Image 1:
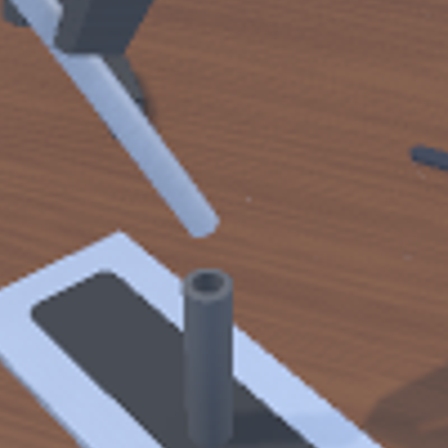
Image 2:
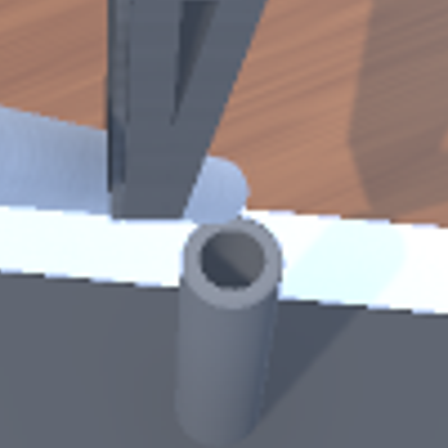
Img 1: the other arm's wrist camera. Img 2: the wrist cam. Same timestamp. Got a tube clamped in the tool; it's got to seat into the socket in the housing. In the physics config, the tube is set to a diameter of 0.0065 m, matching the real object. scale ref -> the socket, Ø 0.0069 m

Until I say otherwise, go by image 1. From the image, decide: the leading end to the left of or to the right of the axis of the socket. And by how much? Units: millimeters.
0 mm
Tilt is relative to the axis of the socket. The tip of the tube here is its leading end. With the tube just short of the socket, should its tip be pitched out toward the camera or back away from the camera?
Out toward the camera
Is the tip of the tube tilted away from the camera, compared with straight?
Yes
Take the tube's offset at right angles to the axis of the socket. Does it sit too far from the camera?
Yes.
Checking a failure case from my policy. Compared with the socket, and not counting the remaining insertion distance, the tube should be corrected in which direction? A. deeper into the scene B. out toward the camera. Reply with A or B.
B
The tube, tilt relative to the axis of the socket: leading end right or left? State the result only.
Right
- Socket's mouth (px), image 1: [207, 283]
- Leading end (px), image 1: [204, 225]
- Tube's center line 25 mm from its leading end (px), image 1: [142, 142]
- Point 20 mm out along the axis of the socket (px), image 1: [206, 206]
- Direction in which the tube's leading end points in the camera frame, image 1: [0.48, 0.59, 0.65]
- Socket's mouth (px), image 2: [232, 259]
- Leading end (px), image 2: [215, 191]
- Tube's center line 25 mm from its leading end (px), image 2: [153, 181]
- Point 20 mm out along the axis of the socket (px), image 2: [240, 173]
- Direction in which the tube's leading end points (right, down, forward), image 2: [0.30, 0.00, 0.95]
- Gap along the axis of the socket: 13 mm
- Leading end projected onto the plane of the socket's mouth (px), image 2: [211, 247]
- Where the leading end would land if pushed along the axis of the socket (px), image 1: [205, 275]
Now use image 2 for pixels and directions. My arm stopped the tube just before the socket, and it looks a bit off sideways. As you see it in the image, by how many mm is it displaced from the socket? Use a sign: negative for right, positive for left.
+2 mm
